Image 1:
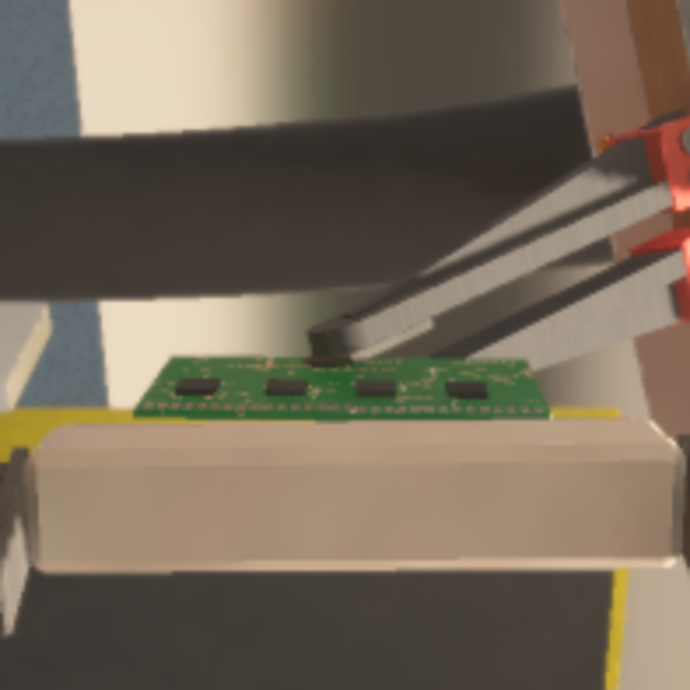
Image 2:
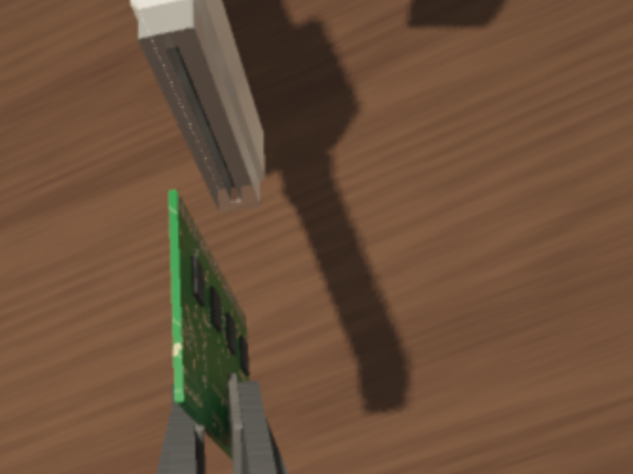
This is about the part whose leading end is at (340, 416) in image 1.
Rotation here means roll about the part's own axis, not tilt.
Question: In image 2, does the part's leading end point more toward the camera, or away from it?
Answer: Away
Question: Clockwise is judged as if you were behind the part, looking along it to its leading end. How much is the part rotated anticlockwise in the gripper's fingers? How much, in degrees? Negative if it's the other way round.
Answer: +15
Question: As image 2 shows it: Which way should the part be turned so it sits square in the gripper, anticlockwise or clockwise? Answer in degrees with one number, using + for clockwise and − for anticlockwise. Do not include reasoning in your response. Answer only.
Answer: +15
